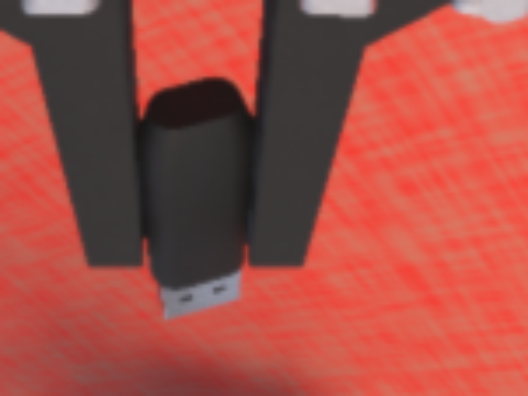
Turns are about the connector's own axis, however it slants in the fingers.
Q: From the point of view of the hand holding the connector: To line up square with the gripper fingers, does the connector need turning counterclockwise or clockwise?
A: clockwise
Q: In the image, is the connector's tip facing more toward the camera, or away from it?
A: away
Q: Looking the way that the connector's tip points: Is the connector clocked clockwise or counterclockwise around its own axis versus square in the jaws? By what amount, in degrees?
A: counterclockwise, 17°
